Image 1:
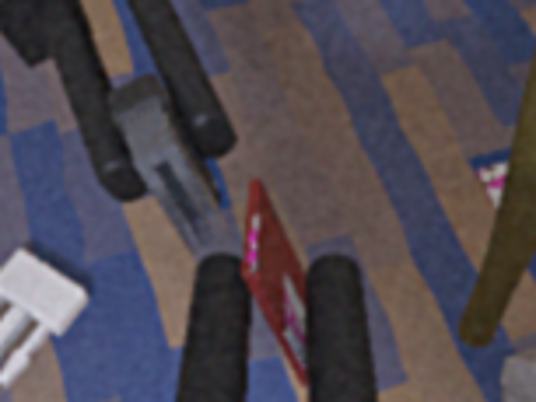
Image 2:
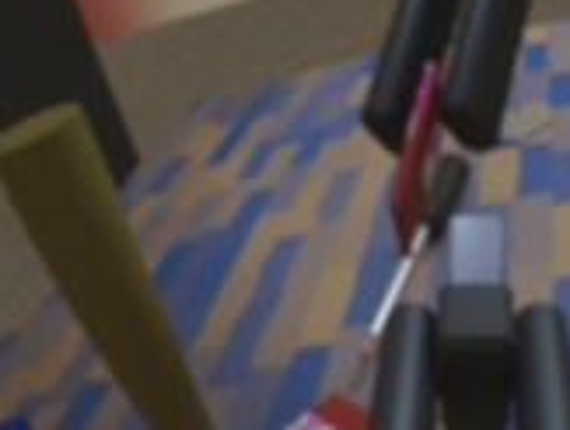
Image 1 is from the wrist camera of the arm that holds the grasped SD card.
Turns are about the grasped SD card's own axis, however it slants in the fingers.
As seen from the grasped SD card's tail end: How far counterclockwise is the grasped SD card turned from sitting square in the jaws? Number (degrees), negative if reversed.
+23

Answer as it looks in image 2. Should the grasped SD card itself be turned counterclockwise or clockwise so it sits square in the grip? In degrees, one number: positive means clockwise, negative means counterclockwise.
-23
